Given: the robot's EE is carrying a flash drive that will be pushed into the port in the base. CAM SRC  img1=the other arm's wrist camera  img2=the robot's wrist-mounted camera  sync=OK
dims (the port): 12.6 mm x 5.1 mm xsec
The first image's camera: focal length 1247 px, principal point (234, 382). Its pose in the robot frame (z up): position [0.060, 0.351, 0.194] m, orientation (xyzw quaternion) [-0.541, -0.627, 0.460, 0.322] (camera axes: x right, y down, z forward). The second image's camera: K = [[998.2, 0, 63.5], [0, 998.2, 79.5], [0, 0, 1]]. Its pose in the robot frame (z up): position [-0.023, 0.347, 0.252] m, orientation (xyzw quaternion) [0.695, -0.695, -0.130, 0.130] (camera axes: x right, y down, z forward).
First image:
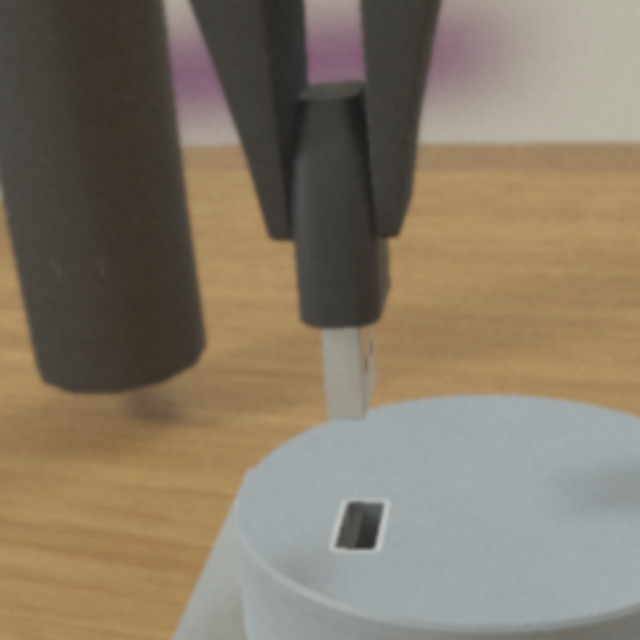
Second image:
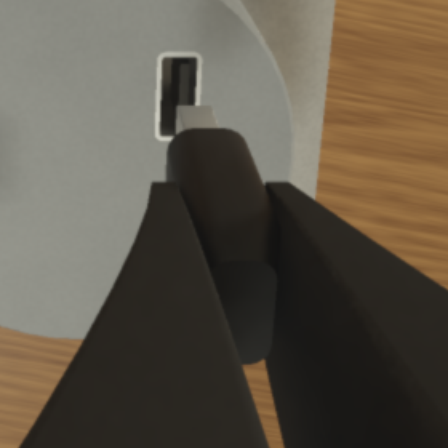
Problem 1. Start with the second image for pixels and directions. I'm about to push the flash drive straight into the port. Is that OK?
Yes. It's lined up and straight, so slide it straight in.

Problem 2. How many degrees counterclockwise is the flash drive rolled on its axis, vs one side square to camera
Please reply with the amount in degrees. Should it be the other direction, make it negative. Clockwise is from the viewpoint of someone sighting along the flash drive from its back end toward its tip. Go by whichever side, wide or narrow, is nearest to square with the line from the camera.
-17
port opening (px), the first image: (360, 525)
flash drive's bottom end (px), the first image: (352, 400)
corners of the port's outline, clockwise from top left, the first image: (346, 501), (385, 501), (375, 550), (333, 549)
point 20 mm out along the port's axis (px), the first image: (351, 378)
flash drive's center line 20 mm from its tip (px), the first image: (342, 240)
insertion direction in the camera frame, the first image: [0.09, 0.92, 0.37]
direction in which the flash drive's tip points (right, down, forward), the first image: [0.09, 0.92, 0.37]
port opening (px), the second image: (178, 97)
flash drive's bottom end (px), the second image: (192, 147)
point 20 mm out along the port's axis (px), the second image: (194, 156)
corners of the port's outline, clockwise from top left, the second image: (162, 56), (197, 56), (193, 136), (158, 136)
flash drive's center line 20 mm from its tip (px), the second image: (214, 223)
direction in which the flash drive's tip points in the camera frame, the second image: [0.00, -0.36, 0.93]
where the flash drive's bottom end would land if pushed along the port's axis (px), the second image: (178, 97)
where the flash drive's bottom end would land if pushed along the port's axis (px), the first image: (360, 525)
